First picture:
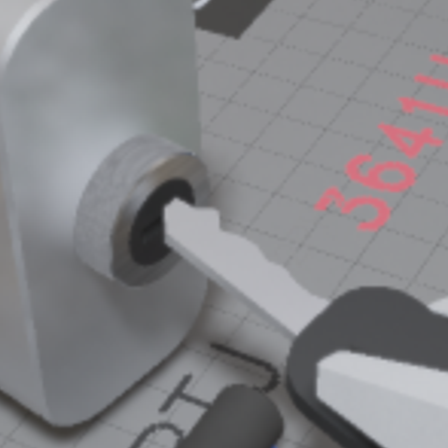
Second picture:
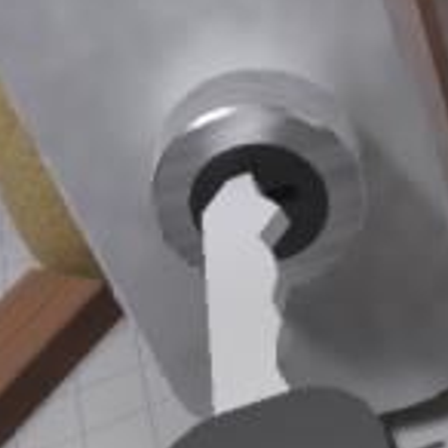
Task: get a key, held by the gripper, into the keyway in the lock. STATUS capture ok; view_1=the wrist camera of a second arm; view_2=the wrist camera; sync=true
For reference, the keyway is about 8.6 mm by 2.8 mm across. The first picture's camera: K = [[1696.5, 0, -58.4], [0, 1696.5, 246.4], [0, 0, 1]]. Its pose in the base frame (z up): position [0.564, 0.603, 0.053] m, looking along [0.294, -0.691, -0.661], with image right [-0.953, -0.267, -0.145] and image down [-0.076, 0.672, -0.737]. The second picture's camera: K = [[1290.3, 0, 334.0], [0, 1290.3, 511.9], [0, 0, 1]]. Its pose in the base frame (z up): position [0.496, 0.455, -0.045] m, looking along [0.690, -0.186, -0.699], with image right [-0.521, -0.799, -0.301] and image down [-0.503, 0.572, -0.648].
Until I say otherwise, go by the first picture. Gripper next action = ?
Tilt the key's back end 9° toward the top of the picture and 11° nearer to the camera, pivoting on its tip. Roll it 6° clockwise, as seen from its back end. Shift the key 2 mm toward the bottom of the picture and 3 mm further from the camera. Then guide it straight in.
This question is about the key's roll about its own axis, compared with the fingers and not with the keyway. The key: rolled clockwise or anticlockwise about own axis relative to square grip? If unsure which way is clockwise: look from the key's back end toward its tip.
anticlockwise
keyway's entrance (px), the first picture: [161, 222]
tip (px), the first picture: [169, 208]
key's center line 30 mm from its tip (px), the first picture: [331, 333]
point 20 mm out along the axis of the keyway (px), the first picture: [268, 280]
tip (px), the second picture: [244, 185]
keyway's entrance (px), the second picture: [259, 205]
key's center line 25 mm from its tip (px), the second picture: [261, 391]
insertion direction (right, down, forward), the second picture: [-0.02, -0.73, 0.68]
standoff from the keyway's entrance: 2 mm
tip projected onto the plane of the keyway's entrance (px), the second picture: [244, 174]
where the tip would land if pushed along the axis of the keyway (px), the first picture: [159, 202]
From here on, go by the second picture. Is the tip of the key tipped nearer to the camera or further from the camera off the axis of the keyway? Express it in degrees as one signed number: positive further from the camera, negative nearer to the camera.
-13
